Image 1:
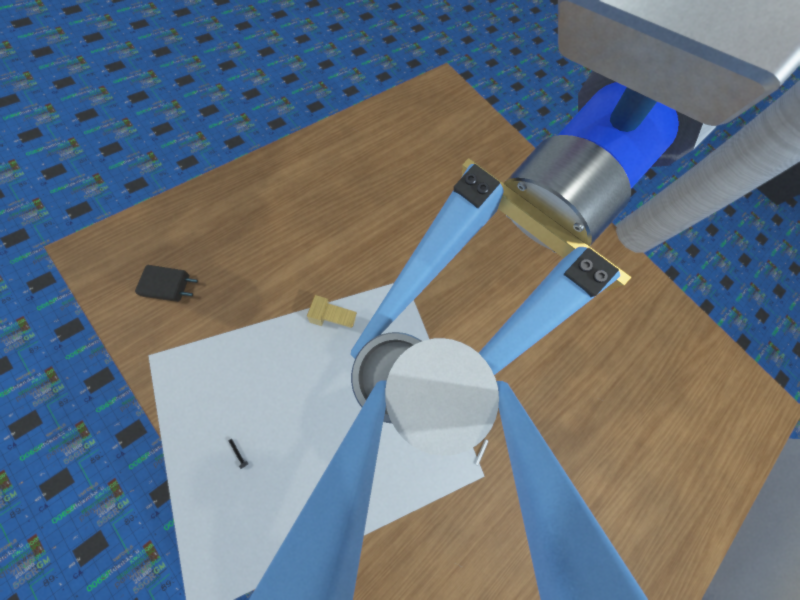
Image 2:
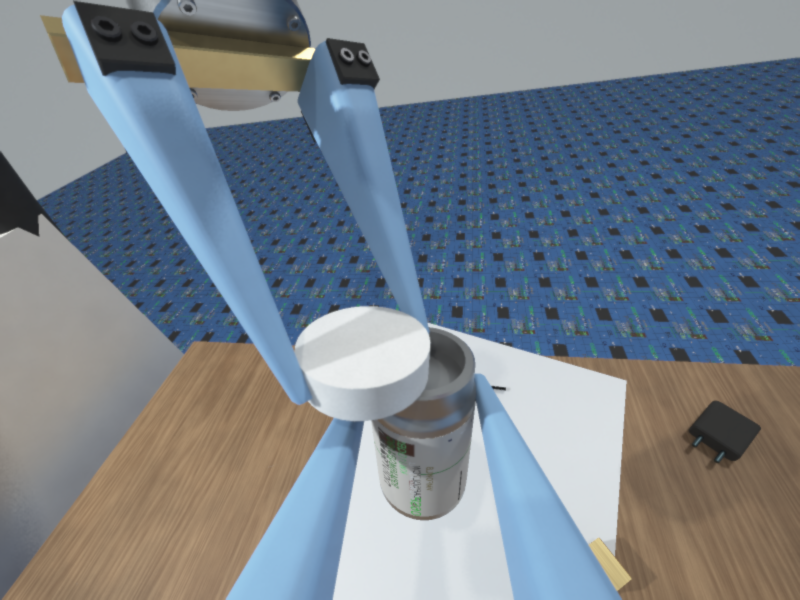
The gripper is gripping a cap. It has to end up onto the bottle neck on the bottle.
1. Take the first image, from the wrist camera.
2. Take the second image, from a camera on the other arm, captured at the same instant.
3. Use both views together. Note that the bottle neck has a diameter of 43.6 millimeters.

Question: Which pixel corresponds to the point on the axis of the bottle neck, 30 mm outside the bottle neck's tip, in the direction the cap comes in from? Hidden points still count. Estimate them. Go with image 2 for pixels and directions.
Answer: (420, 293)
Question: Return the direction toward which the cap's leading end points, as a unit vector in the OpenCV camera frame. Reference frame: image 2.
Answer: [0.00, 0.87, 0.49]
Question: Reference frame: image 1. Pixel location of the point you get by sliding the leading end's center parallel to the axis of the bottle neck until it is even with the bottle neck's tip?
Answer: (440, 393)
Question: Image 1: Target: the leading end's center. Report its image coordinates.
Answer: (441, 393)
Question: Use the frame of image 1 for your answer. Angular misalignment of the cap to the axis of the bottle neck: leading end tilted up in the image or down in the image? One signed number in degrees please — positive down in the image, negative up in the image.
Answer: 0
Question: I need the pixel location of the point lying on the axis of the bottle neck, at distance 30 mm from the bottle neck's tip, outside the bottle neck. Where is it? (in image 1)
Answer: (388, 375)
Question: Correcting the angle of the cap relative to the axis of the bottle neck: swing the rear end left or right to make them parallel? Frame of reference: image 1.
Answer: right
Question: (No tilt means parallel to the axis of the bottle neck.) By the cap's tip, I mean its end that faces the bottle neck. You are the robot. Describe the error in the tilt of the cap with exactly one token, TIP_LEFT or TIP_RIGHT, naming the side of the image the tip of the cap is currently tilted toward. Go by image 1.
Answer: TIP_RIGHT
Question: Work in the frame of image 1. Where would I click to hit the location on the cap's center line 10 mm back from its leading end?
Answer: (440, 394)
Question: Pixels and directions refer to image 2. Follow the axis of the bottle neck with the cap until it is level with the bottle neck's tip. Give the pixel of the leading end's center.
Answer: (365, 373)
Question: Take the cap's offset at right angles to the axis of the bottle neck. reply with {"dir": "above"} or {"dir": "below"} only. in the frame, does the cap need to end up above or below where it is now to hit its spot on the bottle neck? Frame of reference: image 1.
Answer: {"dir": "above"}
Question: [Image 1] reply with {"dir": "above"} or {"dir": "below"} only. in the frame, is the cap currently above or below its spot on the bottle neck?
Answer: {"dir": "below"}
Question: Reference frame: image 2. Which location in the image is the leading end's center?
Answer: (365, 370)
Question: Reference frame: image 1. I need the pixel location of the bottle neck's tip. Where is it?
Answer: (394, 376)
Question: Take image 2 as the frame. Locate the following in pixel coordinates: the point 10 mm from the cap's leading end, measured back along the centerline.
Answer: (364, 349)
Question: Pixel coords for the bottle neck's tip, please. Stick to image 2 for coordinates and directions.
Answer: (420, 357)
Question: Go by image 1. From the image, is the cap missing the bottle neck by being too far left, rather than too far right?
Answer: No
